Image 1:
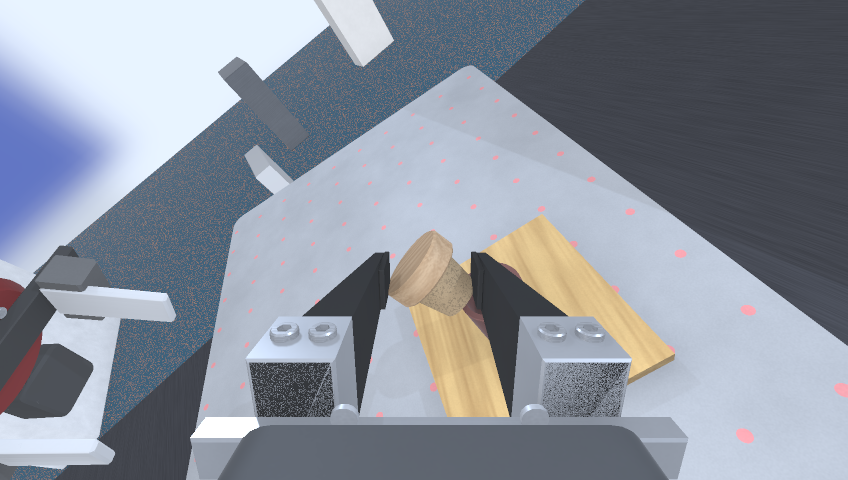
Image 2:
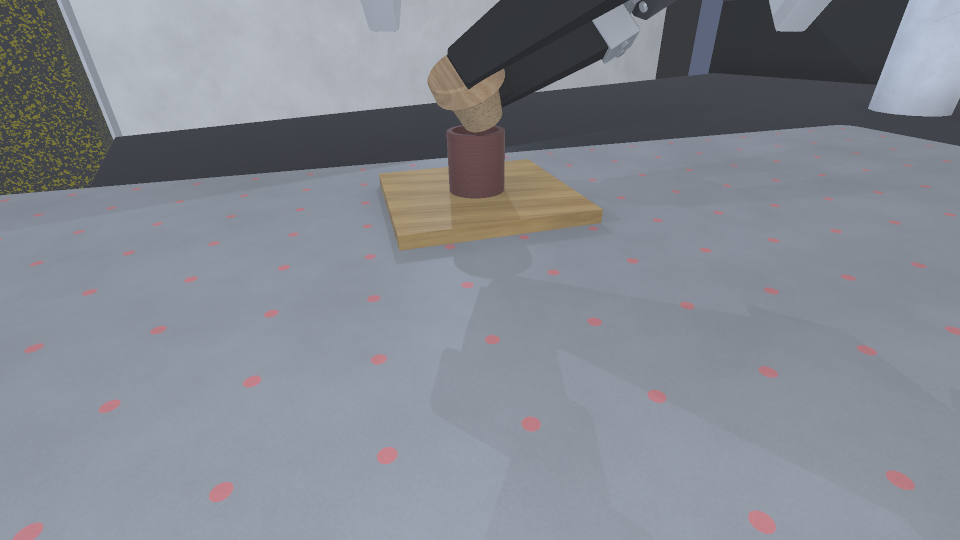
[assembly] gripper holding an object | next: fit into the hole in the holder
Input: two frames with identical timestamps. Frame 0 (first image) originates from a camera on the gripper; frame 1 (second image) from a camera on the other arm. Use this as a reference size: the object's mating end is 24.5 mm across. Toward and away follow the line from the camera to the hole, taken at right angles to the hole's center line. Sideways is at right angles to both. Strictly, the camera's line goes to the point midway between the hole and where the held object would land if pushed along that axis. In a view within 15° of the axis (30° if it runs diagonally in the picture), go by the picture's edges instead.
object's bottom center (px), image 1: (459, 296)
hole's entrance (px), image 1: (489, 290)
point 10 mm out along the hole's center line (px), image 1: (482, 279)
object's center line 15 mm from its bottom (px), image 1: (434, 278)
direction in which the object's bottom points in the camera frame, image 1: [0.78, 0.58, 0.24]
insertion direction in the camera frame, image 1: [0.46, 0.58, 0.68]
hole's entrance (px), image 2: (475, 129)
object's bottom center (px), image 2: (482, 118)
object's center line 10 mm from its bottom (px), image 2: (476, 101)
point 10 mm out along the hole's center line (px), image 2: (475, 109)
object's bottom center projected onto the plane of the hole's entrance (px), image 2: (483, 134)
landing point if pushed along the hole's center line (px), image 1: (466, 304)
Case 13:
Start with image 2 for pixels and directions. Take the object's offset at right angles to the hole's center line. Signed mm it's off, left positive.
-3.8 mm
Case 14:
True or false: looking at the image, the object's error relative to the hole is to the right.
True
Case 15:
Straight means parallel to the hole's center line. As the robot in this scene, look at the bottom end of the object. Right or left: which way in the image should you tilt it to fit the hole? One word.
left
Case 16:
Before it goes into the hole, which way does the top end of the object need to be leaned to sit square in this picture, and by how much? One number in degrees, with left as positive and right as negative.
-18°
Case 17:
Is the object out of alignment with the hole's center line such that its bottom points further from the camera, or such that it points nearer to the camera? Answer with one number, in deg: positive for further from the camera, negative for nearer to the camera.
26
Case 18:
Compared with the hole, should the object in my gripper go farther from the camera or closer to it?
It should go farther from the camera.
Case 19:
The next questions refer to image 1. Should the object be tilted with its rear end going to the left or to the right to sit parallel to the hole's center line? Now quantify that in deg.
15° right
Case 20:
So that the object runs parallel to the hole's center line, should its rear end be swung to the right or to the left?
right
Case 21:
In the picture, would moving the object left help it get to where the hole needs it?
No
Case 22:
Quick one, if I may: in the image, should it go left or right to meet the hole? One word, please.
right
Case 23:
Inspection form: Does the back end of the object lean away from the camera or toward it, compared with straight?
The back end leans 28° away from the camera.
